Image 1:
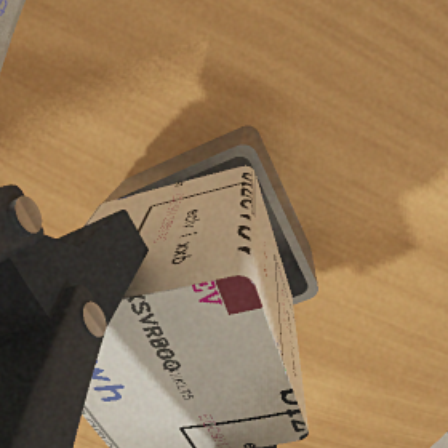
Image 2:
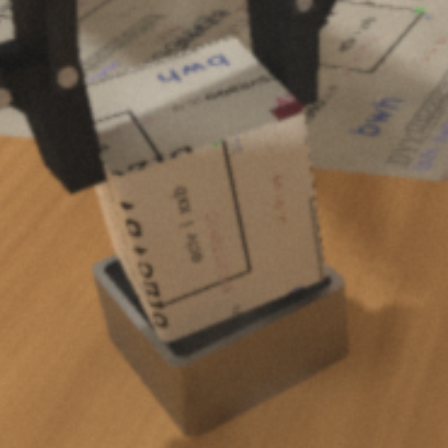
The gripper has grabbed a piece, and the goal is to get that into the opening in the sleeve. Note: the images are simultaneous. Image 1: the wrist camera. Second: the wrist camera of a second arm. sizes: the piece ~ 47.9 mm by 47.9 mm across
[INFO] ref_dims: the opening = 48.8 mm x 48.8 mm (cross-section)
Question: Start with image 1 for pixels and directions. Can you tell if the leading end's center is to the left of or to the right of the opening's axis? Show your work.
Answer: Leading end at (196,257), opening at (206,255)
Gap along the axis ≈ 2.9 mm
Pushed straight in, it lands at (198,252)
Its miss has a component of 8.7 px to the left
Scale that way ≈ 3.3 px/mm
Offset = 8.7 / 3.3 = 2.6 mm
Answer: Left
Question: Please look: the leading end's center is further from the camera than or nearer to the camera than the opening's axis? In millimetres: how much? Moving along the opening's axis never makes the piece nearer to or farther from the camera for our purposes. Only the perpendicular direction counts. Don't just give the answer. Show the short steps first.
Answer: Image 1: leading end at (196,257), opening at (206,255)
Image 2: leading end at (216,260), opening at (215,274)
Let g be the gap along the axis, d the offset away from image 1's camera, and s the offset to the right in image 1
s ≈ -2.6 mm
In image 1 it looks 1.3 mm out along the axis: 0.5 g + 0.87 d + 0.02 s = 1.3
In image 2 it looks 3.8 mm out along the axis: 0.79 g + 0.19 d - 0.58 s = 3.8
Solving: g = 2.9 mm, d = -0.1 mm
Answer: Nearer, 0.1 mm
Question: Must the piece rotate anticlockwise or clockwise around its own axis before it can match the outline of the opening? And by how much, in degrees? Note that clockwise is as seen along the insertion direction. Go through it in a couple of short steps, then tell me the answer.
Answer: Across its leading end, its midline runs from (125,273) to (275,239)
Matched to the opening, that would run from (130,282) to (270,228)
So it's rolled about 9° clockwise
Answer: Anticlockwise, 9 degrees
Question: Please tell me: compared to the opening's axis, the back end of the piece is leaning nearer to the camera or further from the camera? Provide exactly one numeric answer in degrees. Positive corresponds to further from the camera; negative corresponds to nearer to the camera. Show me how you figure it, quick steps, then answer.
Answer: Leading end at (196,257)
50 mm back along its center line: (170,383)
If it were straight, that would be at (161,375)
The difference has a component of 6.1 px further from the camera
At about 3.27 px/mm, that's 6.1 / 3.27 = 1.9 mm
Its back end leans asin(1.9 / 50) = 2° that way, so its leading end points nearer to the camera
Answer: 2
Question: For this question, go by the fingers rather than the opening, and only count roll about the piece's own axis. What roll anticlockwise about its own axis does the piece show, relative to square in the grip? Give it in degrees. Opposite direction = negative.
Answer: -9
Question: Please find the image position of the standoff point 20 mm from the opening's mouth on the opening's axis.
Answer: (196,292)
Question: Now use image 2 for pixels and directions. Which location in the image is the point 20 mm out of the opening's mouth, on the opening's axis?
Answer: (205,216)
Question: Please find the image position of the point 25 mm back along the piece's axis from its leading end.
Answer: (200,188)
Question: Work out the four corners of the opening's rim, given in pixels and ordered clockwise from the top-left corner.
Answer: (100,267), (245,204), (336,282), (178,360)
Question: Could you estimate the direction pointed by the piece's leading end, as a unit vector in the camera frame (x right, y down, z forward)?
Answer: [0.10, 0.78, 0.61]
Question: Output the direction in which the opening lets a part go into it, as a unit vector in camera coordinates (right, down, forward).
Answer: [0.06, 0.81, 0.58]
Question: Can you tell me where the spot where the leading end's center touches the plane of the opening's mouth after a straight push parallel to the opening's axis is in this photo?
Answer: (218,268)
